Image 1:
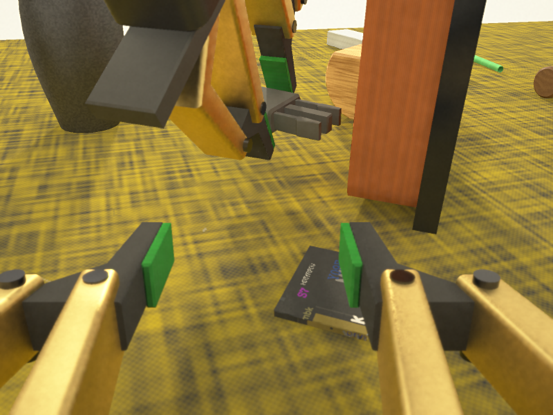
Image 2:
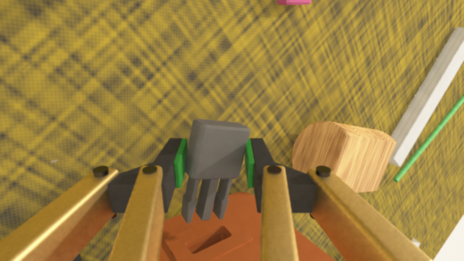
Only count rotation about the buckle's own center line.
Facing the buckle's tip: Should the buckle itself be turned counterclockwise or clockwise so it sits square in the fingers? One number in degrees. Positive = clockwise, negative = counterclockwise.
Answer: -29
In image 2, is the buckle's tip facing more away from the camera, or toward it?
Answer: away
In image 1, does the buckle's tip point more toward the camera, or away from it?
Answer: toward
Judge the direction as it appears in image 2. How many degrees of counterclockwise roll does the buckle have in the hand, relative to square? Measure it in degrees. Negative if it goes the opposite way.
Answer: 29
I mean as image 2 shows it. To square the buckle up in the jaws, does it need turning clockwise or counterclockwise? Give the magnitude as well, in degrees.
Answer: clockwise, 29°
